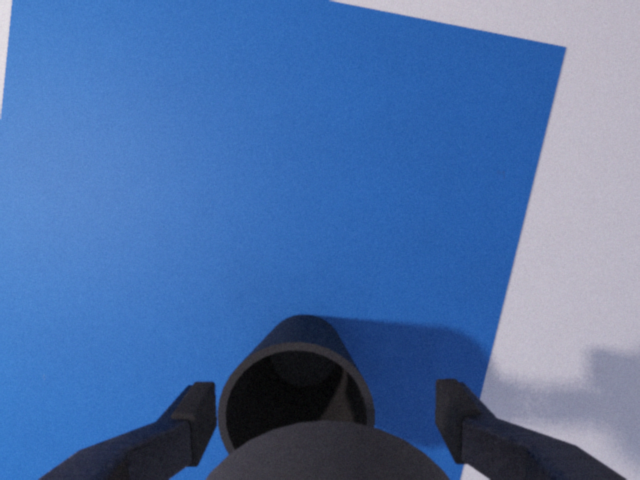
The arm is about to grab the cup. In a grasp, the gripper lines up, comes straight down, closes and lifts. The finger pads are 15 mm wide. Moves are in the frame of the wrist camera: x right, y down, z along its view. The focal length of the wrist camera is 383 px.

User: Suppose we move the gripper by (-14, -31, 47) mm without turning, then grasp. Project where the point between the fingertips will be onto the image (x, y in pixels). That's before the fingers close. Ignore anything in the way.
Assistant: (295, 299)

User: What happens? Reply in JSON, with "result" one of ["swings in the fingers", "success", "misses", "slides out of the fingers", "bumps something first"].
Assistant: {"result": "misses"}

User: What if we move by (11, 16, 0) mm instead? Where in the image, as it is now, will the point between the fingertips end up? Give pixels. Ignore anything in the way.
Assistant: (355, 447)

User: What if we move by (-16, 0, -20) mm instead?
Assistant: (276, 429)
